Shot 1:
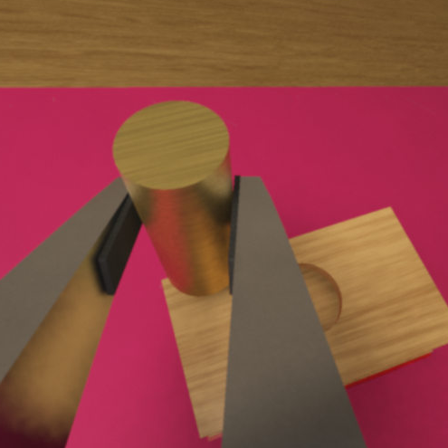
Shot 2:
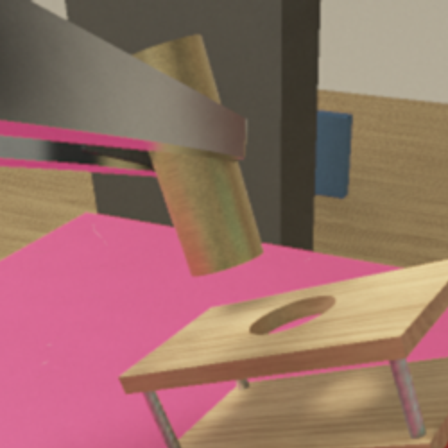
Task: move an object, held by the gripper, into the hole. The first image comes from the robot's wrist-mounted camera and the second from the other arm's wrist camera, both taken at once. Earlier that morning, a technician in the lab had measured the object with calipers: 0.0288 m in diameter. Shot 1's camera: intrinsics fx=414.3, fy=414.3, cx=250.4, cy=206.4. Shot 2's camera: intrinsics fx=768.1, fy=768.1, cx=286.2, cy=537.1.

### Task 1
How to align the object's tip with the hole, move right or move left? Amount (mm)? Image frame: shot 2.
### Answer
15.6 mm right
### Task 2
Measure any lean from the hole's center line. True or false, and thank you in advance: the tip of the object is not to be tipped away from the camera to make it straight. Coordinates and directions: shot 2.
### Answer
False
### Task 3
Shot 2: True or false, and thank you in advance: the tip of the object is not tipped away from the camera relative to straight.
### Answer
True
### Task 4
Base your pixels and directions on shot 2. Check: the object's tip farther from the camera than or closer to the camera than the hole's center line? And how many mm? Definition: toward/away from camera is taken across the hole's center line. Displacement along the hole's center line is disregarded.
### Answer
39.5 mm farther
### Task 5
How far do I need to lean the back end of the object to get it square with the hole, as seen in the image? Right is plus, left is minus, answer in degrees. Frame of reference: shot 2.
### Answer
-3°
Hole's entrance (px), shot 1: (304, 298)
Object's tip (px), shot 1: (201, 261)
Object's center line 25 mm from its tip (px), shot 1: (193, 230)
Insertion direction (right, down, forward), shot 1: [0.01, 0.48, 0.88]
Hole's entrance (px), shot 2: (291, 314)
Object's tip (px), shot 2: (227, 263)
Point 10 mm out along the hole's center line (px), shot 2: (282, 286)
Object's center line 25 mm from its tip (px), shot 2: (205, 193)
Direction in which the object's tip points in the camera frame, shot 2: [0.28, 0.84, 0.46]
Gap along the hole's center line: 16.1 mm
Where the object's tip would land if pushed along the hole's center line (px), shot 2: (242, 304)
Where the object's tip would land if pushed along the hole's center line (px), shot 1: (205, 275)
